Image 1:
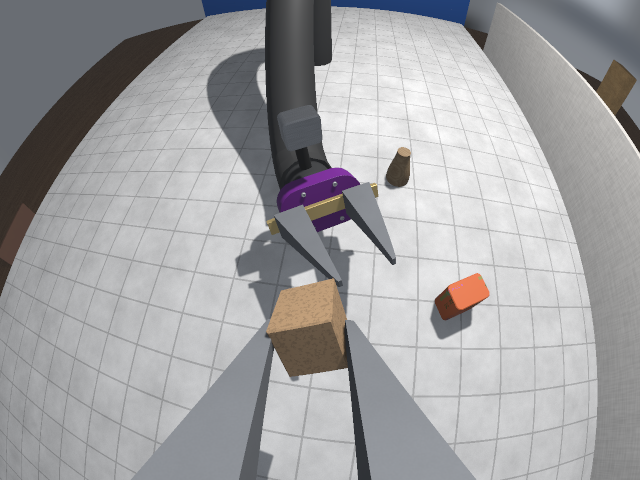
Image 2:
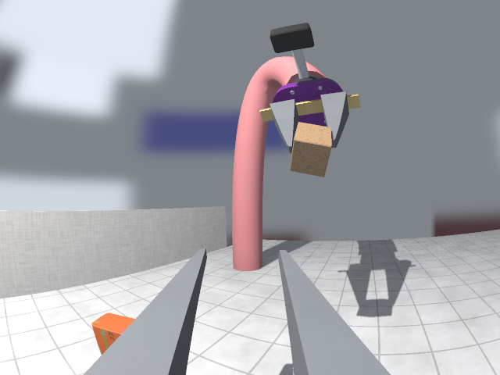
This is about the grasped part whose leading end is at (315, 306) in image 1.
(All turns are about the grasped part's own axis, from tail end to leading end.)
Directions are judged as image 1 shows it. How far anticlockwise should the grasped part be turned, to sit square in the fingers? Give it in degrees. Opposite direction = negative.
-18.0
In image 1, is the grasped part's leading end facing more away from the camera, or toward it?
Away
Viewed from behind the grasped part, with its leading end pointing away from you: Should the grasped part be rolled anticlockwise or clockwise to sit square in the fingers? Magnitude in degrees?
Clockwise, 18.0°
